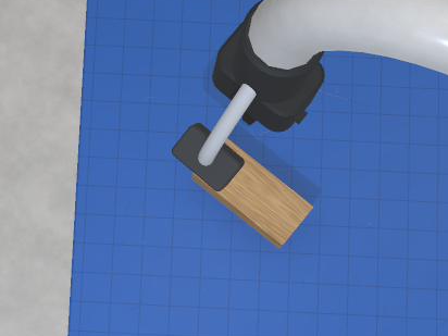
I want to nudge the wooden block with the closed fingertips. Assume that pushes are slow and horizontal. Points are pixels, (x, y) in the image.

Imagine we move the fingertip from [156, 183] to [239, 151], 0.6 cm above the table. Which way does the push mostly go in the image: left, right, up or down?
right

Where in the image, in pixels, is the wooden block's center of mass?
[251, 192]

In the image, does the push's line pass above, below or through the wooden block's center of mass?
Above it

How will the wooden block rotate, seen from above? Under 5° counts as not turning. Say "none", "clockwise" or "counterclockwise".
clockwise
